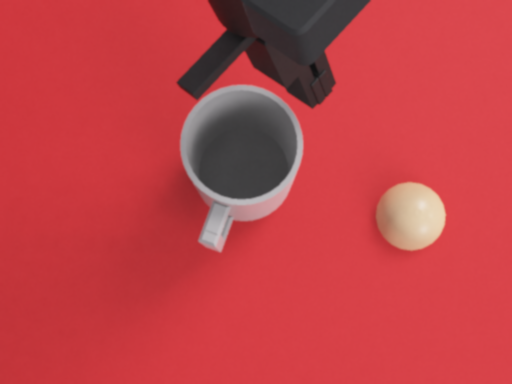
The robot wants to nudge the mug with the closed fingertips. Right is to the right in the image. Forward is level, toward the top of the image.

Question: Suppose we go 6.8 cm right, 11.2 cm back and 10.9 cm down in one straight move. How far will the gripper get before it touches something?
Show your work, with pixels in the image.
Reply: Path of the gripper's tip: [311, 88] to [389, 275]
Height above the table: 12.2 cm to 1.3 cm
Nothing is in the way.
Answer: All the way
